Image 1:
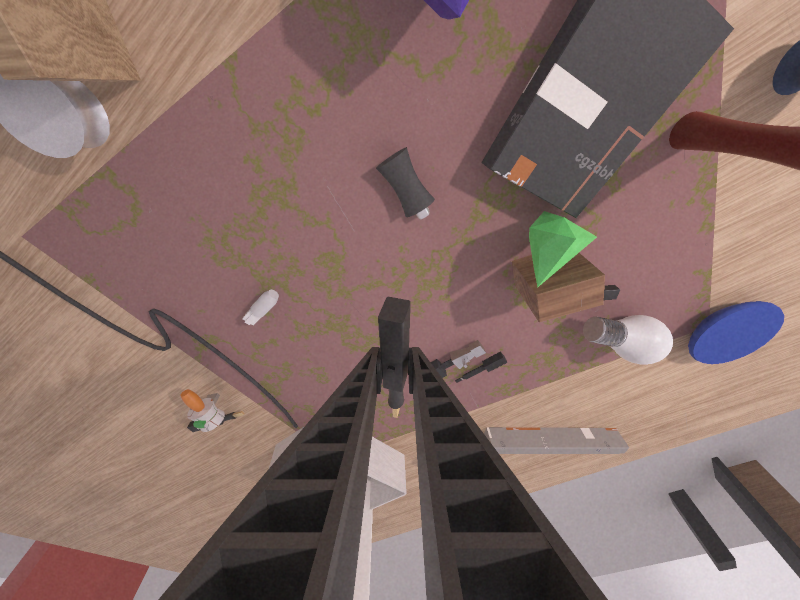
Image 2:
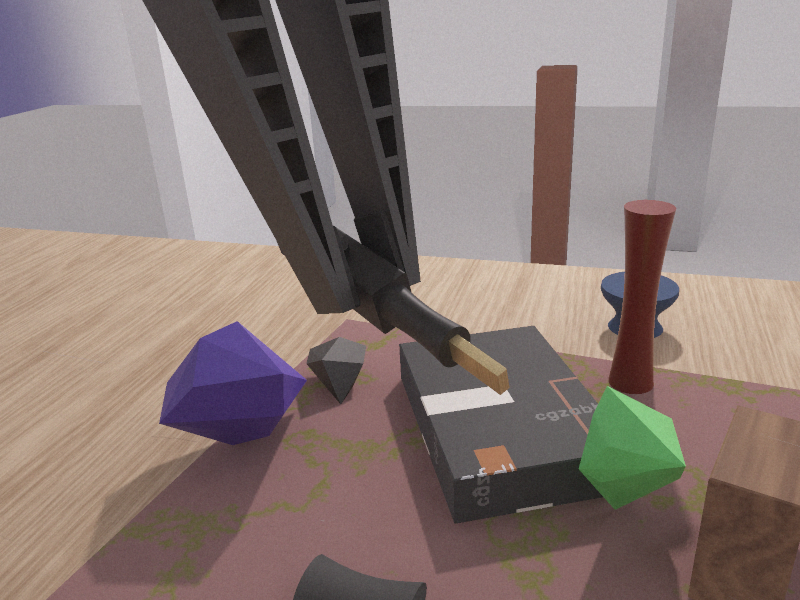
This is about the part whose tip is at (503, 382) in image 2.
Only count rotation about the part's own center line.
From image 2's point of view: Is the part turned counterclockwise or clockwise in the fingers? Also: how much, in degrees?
14.7 deg counterclockwise

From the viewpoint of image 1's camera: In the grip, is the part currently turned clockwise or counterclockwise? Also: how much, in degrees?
14.7 deg clockwise
